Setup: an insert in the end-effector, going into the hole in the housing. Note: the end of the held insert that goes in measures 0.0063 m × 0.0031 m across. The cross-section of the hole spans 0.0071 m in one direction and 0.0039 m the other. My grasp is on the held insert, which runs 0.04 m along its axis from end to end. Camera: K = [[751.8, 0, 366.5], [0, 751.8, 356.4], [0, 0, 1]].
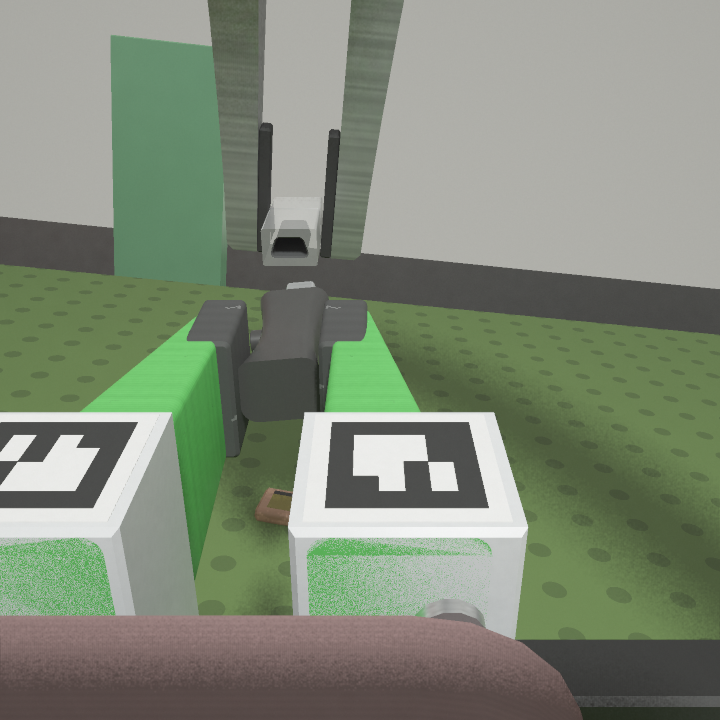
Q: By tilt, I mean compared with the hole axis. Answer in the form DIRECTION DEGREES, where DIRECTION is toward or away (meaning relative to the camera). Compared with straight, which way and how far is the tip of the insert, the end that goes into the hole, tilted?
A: away 2.9

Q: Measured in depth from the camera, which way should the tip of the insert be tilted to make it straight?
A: Toward the camera

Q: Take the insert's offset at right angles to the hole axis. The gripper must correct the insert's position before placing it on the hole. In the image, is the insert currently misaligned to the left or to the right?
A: To the right

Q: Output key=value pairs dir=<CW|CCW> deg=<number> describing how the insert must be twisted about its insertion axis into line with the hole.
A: dir=CW deg=5.1

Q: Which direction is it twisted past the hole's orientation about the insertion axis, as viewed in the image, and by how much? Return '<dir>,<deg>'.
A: counterclockwise,5.1
